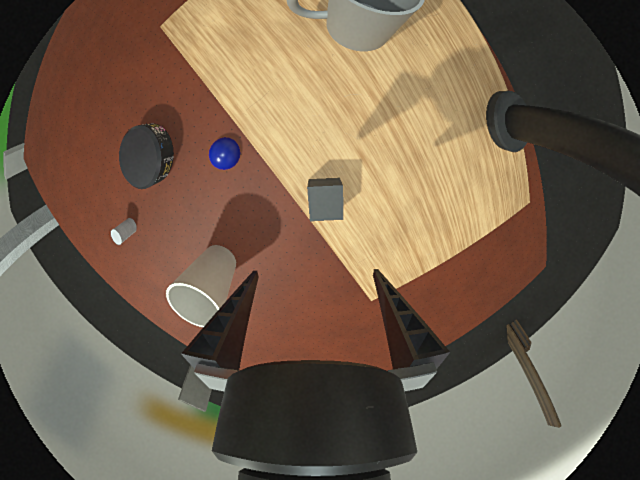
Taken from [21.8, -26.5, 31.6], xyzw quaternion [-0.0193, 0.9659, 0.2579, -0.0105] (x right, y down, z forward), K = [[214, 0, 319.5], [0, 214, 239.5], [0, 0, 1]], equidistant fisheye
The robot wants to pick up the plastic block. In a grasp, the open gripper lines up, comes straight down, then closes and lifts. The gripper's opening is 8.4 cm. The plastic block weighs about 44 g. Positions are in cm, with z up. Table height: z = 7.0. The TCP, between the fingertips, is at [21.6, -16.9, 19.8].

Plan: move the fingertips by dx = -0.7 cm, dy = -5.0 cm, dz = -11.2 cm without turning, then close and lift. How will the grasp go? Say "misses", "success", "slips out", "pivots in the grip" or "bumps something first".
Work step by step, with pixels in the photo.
Open fingertips: [285, 172] and [362, 171]
Their height above the table: 1.6 cm
Way in: clear.
Between the pads: nothing. They close 0.8 cm to the side of it.
Answer: misses
